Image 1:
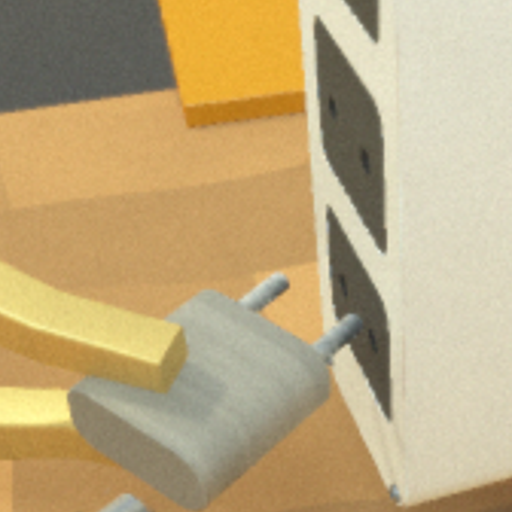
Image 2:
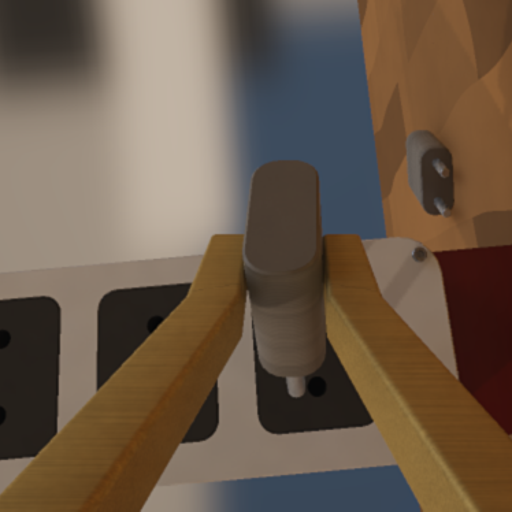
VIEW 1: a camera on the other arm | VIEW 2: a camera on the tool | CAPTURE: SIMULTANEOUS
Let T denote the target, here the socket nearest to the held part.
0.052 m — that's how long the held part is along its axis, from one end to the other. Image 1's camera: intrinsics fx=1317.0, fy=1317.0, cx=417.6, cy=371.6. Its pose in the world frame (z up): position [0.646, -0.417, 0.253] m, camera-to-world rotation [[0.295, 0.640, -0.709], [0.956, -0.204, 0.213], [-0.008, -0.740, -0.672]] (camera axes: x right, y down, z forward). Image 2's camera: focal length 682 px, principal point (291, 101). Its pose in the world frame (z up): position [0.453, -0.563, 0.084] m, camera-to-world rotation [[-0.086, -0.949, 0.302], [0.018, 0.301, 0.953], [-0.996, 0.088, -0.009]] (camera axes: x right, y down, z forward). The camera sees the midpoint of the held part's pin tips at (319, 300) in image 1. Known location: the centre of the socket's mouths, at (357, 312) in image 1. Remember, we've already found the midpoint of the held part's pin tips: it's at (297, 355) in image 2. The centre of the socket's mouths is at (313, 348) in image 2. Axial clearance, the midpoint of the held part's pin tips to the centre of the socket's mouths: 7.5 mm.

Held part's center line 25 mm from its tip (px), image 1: (235, 368)
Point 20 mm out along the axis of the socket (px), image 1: (262, 335)
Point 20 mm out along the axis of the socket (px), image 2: (314, 346)
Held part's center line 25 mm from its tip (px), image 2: (291, 292)
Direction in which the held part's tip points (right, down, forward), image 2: [0.07, 0.81, 0.58]
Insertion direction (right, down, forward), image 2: [0.02, 0.35, 0.93]
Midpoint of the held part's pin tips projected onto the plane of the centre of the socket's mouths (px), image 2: (298, 355)
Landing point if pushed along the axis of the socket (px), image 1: (354, 291)
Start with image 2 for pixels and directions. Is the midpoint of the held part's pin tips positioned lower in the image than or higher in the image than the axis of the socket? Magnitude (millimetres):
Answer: 1.9 mm lower
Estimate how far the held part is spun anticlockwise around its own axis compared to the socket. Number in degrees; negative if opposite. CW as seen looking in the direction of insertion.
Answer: -5
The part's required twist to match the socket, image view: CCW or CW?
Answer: CCW
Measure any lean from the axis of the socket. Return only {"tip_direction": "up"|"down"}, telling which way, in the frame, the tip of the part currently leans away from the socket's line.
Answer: {"tip_direction": "down"}
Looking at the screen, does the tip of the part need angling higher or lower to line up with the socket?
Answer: Higher
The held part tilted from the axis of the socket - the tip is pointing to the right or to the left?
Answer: Right
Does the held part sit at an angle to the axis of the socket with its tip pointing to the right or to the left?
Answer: Right
